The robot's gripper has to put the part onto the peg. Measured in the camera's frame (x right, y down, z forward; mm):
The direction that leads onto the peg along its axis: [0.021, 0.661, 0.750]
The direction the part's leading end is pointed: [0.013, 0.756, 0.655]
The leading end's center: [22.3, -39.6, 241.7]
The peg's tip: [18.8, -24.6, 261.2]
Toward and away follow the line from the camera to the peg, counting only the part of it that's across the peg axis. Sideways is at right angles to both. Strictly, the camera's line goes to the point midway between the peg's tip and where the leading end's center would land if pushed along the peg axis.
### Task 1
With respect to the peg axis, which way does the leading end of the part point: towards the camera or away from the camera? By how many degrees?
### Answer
8° towards
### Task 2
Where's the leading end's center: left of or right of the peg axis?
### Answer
right
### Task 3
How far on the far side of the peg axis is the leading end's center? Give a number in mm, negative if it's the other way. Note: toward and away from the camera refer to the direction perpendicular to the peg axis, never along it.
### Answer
-1.3
